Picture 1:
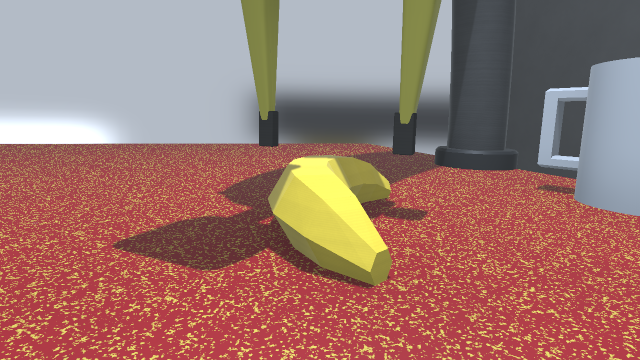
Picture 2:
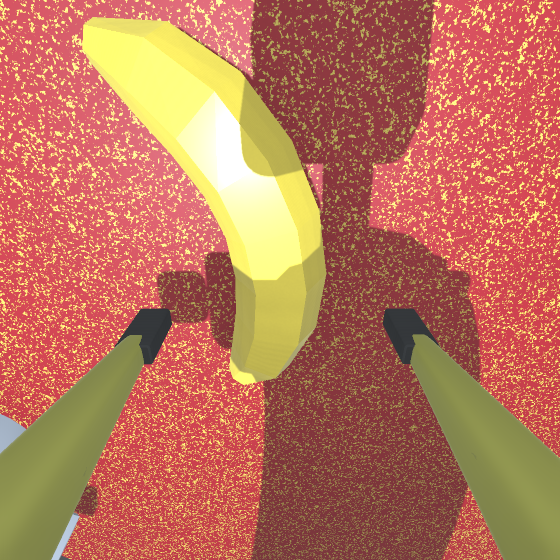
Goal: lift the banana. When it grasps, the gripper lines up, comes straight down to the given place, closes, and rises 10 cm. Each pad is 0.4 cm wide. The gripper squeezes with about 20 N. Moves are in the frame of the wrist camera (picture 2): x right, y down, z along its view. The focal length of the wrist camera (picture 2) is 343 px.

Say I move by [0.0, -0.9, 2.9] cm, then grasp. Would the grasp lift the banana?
Yes

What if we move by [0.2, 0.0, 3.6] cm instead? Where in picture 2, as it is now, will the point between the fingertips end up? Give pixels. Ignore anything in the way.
[281, 308]
